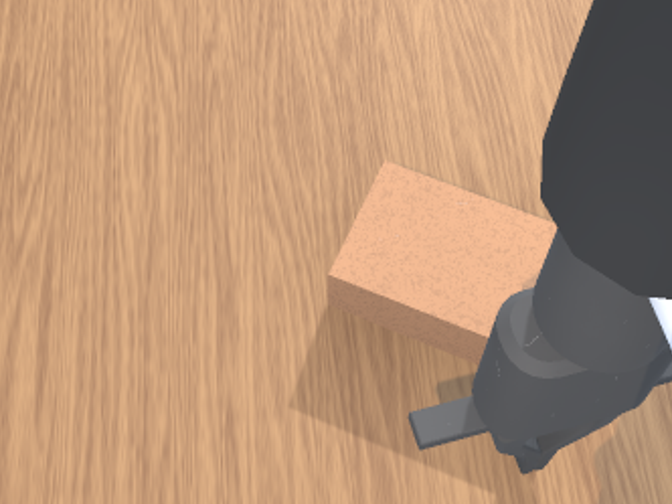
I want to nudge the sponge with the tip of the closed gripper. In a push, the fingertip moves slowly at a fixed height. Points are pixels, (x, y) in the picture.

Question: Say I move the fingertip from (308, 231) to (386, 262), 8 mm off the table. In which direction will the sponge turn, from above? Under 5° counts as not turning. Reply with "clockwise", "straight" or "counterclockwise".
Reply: straight
